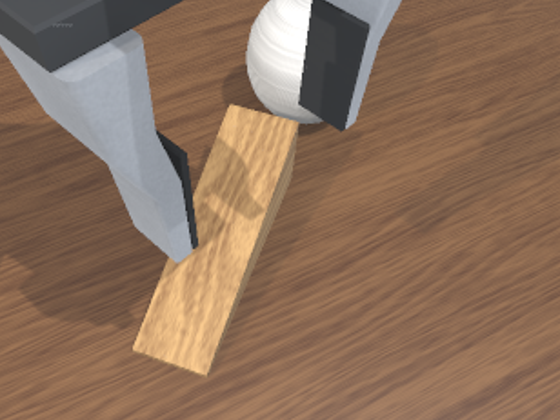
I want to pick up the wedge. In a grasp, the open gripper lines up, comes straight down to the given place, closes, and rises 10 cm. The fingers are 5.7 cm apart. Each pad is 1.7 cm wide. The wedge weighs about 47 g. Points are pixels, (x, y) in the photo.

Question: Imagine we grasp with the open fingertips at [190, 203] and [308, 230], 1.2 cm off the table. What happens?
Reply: It's held firmly, and lifts cleanly.
